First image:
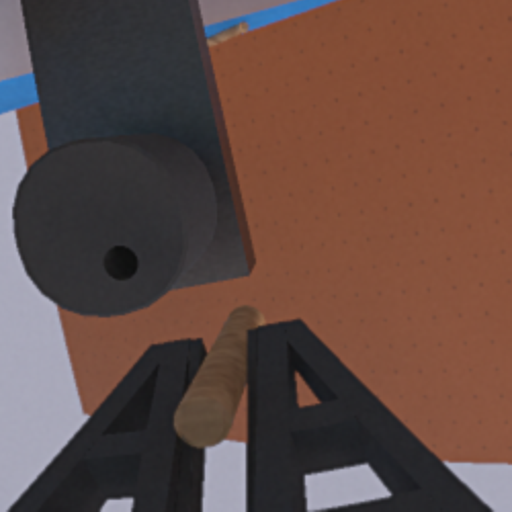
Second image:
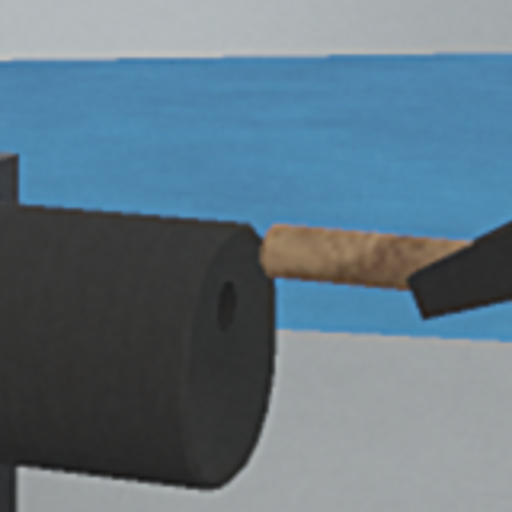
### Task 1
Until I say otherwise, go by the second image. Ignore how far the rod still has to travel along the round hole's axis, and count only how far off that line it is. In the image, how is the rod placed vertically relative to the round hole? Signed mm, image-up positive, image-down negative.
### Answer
+5.7 mm
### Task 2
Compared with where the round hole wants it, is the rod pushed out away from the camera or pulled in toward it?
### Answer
Pulled in
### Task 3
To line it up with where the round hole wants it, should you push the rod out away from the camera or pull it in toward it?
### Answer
Push out
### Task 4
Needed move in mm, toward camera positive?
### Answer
-19.1 mm
